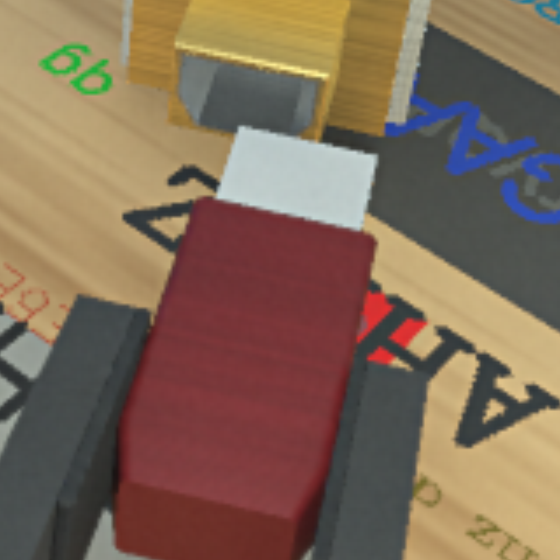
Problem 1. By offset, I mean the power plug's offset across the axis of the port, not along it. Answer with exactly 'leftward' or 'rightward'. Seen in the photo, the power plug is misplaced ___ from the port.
rightward
